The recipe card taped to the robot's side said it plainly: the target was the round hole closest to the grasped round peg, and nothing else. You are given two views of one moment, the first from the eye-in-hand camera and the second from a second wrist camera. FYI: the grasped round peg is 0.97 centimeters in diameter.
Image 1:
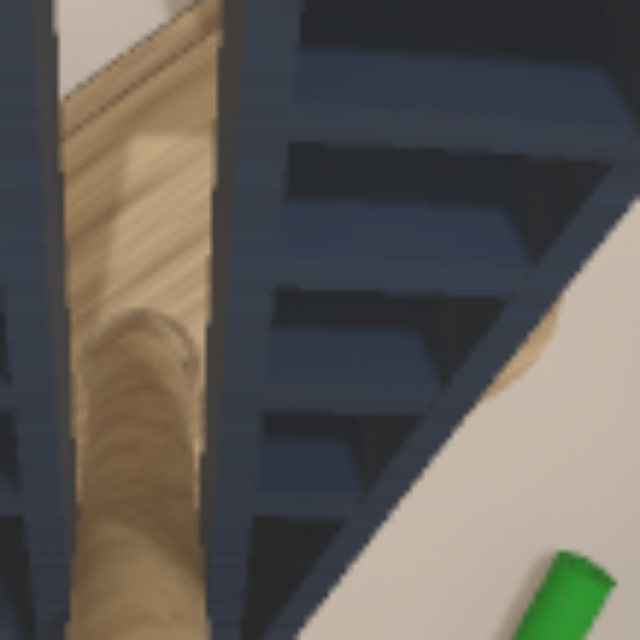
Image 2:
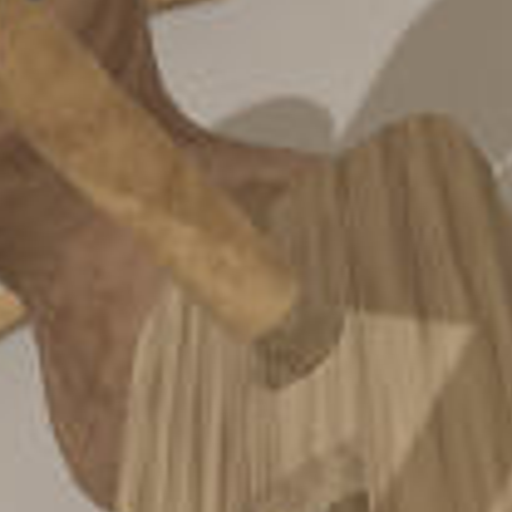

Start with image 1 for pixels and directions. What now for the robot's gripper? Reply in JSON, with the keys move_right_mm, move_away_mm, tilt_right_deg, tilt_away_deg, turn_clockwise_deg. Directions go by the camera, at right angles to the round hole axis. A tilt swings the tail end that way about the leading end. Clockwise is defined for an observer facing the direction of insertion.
{"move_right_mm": 0.0, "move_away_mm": 0.2, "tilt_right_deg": 0, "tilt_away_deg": 0, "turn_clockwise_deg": 0}
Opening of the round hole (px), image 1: [139, 365]
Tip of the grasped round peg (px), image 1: [139, 380]
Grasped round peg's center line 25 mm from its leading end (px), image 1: [138, 464]
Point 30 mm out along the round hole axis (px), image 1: [139, 463]
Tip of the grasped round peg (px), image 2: [263, 305]
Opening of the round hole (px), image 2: [298, 343]
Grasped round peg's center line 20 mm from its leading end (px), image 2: [131, 170]
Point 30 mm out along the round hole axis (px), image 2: [101, 141]
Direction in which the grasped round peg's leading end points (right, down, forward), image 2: [0.71, 0.62, 0.33]
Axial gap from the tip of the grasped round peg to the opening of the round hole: 6 mm
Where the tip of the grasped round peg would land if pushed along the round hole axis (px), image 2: [299, 342]
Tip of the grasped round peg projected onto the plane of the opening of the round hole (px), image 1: [139, 363]
